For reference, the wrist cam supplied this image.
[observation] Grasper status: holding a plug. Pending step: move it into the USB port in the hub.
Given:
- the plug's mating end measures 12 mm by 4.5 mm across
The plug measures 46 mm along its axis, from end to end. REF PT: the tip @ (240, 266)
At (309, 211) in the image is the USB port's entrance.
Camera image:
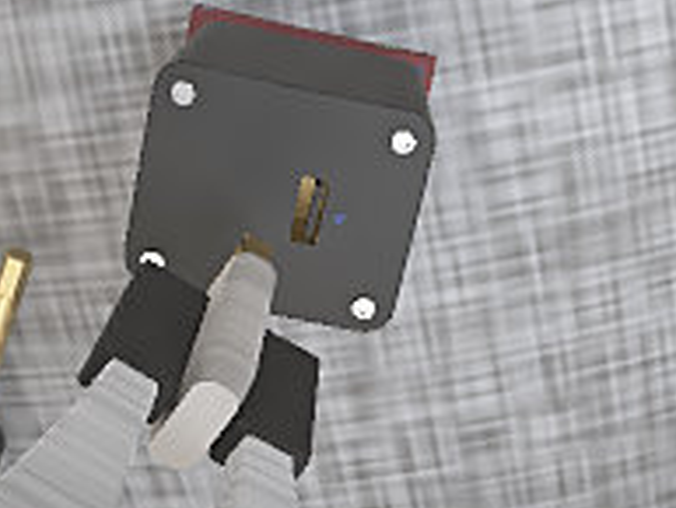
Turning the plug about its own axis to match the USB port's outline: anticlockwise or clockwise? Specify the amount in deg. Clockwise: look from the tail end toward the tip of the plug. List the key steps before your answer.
Across its tip, its midline runs from (228, 259) to (253, 273)
Matched to the USB port, that would run from (226, 263) to (254, 269)
So it's rolled about 21° clockwise
=> anticlockwise, 21°
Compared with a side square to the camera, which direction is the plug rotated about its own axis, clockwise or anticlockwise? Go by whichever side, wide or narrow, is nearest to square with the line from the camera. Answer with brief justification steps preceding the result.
Across its tip, its midline runs from (228, 259) to (253, 273)
Square to the camera, that would run from (227, 262) to (254, 270)
So it's rolled about 16° clockwise
=> clockwise
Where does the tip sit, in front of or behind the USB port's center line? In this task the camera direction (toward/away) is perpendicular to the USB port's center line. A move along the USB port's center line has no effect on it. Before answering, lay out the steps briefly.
Tip at (240, 266), USB port at (309, 211)
Gap along the axis ≈ 14.3 mm
Pushed straight in, it lands at (250, 234)
Its miss has a component of 35.0 px away from the viewer
Scale that way ≈ 5.32 px/mm
Offset = 35.0 / 5.32 = 6.6 mm
=> behind
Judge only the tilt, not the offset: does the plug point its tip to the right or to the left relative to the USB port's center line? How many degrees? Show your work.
Tip at (240, 266)
30 mm back along its center line: (212, 361)
If it were straight, that would be at (214, 355)
The difference has a component of 0.0 px to the right
At about 7.73 px/mm, that's 0.0 / 7.73 = 0.0 mm
Its tail end leans asin(0.0 / 30) = 0° that way
=> 0°
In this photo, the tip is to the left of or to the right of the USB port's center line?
left
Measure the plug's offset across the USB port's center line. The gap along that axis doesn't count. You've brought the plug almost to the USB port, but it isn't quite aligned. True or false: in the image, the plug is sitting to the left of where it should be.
True
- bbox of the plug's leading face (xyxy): [209, 231, 272, 300]
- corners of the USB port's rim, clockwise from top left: (302, 176), (330, 182), (315, 246), (288, 240)
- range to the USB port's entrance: 17.4 cm
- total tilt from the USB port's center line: 2°
